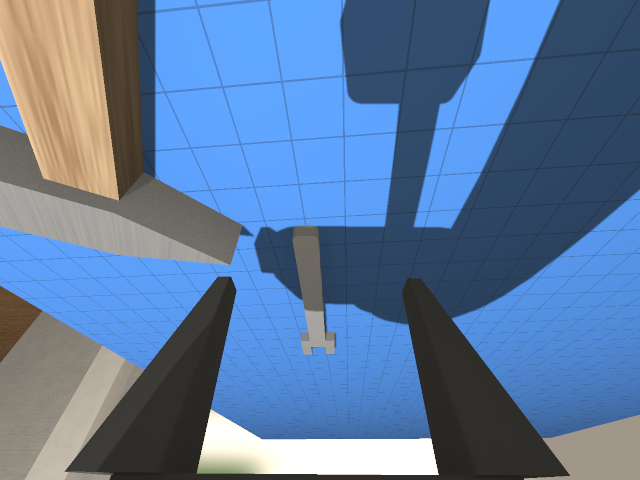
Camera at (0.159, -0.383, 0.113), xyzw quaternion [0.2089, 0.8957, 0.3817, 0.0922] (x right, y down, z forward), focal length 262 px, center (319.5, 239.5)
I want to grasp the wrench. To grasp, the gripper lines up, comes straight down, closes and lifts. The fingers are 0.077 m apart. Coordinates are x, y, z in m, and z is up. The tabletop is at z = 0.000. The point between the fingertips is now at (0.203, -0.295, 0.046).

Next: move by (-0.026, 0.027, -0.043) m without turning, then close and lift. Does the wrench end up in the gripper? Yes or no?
No

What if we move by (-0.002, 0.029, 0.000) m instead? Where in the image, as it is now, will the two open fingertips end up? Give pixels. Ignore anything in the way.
(272, 310) and (420, 312)

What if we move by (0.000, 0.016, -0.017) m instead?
(261, 272) and (405, 274)
